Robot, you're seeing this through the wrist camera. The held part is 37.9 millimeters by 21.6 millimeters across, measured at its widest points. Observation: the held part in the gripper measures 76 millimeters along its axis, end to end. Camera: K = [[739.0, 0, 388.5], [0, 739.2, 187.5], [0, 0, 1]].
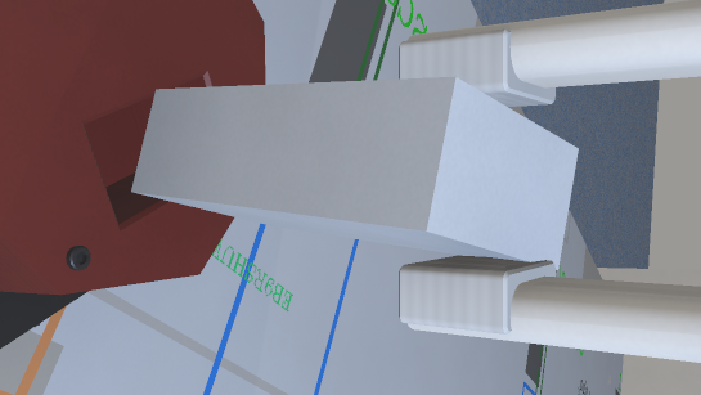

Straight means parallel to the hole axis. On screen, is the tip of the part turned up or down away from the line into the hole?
up
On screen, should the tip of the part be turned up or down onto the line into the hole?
down
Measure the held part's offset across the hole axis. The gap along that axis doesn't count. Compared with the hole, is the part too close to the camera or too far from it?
Too far
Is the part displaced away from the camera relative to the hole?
Yes
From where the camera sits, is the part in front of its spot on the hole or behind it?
behind
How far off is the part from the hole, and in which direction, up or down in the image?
5 mm down
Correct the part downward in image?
No
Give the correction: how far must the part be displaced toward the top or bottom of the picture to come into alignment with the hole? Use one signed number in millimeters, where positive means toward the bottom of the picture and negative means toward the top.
-5 mm
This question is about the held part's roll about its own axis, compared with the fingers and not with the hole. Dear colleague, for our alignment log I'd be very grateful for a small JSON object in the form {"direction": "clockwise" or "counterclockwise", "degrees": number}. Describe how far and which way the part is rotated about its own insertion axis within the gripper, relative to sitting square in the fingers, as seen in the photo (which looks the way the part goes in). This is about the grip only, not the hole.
{"direction": "clockwise", "degrees": 13}
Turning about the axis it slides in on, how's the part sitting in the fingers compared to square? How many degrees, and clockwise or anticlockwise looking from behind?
13 degrees clockwise
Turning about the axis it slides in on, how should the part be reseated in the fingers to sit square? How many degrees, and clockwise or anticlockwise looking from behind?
13 degrees anticlockwise
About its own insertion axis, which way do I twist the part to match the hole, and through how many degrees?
Counterclockwise, through 35 degrees.
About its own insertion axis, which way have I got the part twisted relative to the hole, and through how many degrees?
Clockwise, through 35 degrees.
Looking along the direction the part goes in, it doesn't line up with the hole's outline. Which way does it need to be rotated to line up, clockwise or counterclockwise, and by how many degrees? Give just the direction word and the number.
counterclockwise 35
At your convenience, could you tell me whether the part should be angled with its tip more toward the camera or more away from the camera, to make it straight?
Toward
